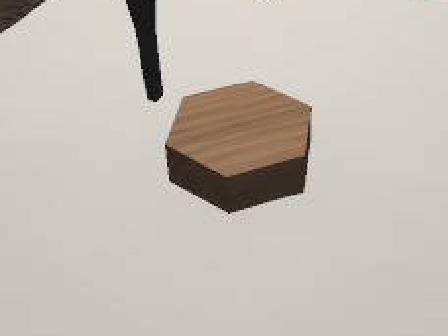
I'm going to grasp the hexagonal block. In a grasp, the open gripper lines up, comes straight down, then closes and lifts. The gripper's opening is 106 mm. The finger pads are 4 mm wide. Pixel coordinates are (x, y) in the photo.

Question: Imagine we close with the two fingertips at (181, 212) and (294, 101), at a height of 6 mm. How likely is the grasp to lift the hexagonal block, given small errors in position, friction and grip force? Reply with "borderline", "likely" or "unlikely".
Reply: likely
